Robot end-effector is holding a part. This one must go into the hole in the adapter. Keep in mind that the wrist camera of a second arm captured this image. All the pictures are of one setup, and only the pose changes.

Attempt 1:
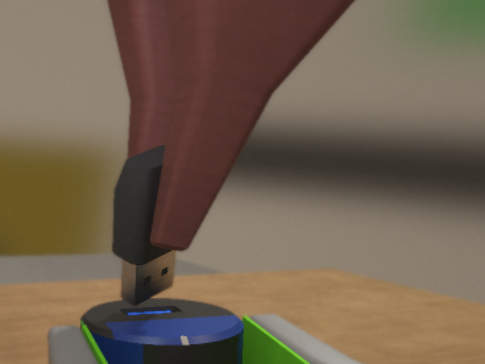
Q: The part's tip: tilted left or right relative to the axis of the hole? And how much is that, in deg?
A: 3° left

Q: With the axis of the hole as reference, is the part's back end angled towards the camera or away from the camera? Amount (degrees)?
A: 22° towards

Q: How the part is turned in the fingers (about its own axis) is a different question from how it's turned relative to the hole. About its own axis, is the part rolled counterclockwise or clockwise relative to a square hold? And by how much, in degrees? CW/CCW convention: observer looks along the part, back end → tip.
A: 29° counterclockwise

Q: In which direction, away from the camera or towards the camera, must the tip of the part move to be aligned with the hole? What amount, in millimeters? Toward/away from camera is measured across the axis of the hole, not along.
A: 2 mm towards
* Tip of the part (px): (146,292)
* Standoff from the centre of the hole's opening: 4 mm

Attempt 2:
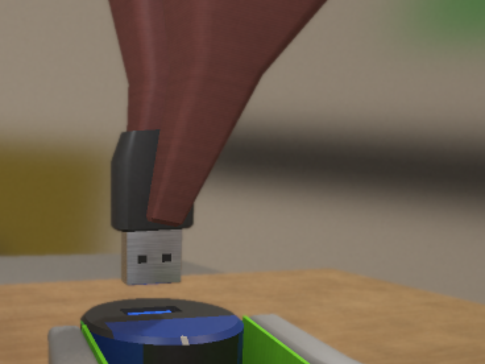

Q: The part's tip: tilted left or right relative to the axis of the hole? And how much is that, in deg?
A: 0°

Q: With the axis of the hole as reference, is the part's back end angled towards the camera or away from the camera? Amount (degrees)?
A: 0°

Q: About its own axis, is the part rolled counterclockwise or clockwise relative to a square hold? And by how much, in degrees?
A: 4° clockwise

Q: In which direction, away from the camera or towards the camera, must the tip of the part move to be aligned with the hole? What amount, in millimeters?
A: 0 mm
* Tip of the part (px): (150,282)
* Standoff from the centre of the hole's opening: 6 mm

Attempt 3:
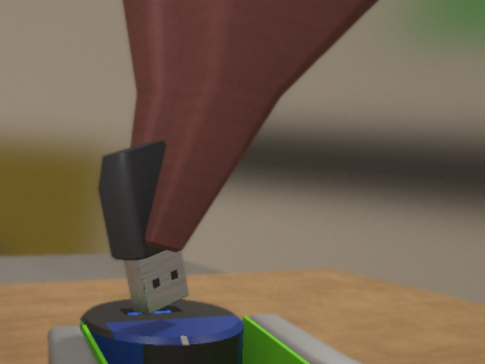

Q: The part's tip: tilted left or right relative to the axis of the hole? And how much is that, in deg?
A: 10° right

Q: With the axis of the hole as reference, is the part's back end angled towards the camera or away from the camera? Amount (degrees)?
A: 4° towards

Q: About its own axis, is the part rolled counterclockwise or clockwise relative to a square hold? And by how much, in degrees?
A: 29° counterclockwise

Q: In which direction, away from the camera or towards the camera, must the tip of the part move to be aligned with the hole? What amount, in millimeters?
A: 8 mm away
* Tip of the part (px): (161,304)
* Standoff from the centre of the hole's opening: 4 mm

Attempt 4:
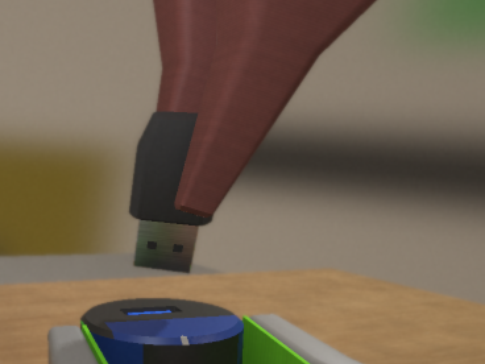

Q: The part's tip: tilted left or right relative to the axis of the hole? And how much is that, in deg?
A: 7° left

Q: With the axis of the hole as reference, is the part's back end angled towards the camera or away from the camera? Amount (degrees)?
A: 16° towards

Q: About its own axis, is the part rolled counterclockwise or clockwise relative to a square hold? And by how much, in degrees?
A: 20° clockwise

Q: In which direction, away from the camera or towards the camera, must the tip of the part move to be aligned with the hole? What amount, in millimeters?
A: 1 mm towards
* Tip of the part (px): (161,265)
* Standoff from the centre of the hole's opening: 10 mm

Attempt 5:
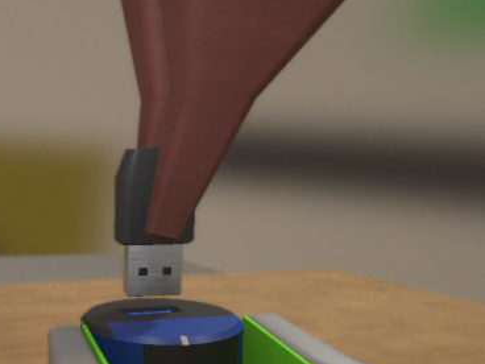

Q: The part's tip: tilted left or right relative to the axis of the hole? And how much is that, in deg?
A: 1° left

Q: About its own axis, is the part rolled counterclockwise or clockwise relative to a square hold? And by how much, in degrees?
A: 0°

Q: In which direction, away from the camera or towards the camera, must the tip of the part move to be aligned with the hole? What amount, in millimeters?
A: 4 mm towards
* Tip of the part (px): (151,293)
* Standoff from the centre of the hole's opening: 3 mm

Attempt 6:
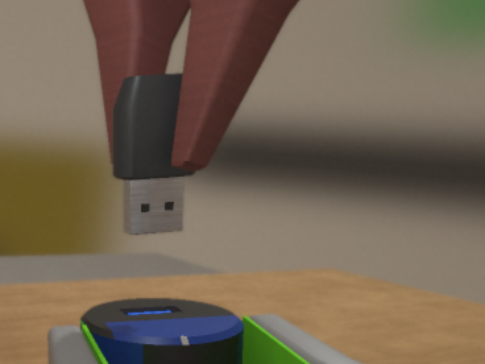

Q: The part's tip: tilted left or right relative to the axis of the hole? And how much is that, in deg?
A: 1° left

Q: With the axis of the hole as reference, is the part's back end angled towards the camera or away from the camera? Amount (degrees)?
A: 2° towards

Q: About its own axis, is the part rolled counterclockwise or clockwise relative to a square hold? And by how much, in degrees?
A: 25° clockwise

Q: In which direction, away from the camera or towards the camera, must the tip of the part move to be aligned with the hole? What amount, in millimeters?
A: 2 mm towards
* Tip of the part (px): (152,231)
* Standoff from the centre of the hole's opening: 17 mm

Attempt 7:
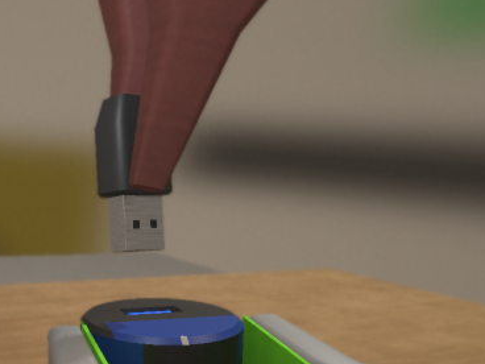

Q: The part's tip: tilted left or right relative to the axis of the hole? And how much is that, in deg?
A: 3° right

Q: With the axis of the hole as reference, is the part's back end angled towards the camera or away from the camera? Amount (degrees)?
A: 10° away

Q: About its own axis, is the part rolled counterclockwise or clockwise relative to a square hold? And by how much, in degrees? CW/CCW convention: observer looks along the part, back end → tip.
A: 31° counterclockwise

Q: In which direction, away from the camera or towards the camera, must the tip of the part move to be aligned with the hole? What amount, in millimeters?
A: 2 mm away
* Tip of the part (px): (138,251)
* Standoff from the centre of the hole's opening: 14 mm

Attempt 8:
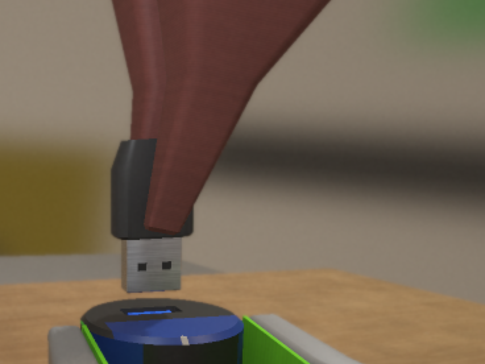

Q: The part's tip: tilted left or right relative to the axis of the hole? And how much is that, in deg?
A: 0°

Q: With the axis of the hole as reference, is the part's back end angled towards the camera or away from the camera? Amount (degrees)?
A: 0°

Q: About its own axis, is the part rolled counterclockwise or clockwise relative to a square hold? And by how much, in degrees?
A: 0°

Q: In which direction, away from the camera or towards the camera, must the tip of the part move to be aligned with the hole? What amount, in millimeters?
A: 0 mm
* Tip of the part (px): (150,289)
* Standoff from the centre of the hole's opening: 5 mm
